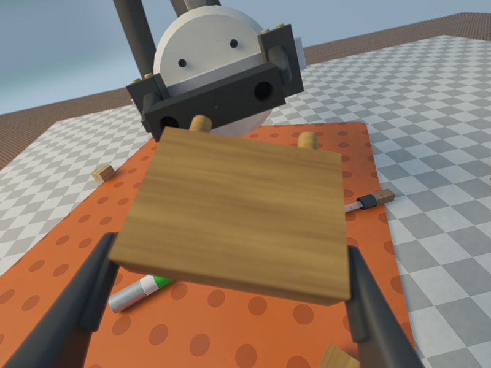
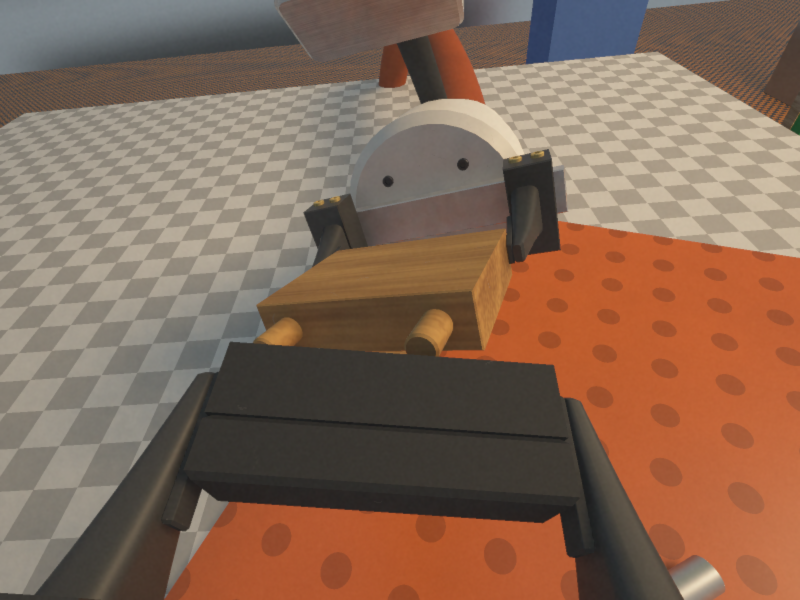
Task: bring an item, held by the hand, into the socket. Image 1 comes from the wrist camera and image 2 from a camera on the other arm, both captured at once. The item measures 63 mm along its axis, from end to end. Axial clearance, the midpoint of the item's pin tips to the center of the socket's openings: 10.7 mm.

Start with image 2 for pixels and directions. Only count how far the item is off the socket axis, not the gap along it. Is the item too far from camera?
Yes

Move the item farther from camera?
No

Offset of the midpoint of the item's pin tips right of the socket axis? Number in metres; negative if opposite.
-0.0129

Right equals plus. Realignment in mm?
12.9 mm

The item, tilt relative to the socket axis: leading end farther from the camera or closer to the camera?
Closer

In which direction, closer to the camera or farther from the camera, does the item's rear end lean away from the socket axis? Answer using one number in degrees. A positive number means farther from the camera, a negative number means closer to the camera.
22

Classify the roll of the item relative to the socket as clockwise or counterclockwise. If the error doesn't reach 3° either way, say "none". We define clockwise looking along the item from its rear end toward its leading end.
Clockwise

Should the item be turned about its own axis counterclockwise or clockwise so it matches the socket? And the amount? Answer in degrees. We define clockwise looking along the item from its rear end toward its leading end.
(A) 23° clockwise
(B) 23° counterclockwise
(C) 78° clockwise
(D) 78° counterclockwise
B
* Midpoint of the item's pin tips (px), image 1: x=255, y=129
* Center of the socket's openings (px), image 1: x=215, y=109
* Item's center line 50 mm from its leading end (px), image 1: x=234, y=243
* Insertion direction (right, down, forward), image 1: [-0.06, -0.50, 0.86]
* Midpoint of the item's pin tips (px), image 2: x=334, y=351
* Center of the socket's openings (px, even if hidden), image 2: x=391, y=373
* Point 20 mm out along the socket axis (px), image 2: x=396, y=297
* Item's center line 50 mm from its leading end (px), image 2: x=406, y=274
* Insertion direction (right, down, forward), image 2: [-0.05, 0.79, -0.62]
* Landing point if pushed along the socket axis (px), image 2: x=327, y=392
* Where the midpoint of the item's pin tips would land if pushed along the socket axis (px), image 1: x=252, y=122

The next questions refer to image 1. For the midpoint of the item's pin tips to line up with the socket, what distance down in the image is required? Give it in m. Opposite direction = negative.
-0.0062

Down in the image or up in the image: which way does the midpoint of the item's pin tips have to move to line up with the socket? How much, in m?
Up, 0.0062 m
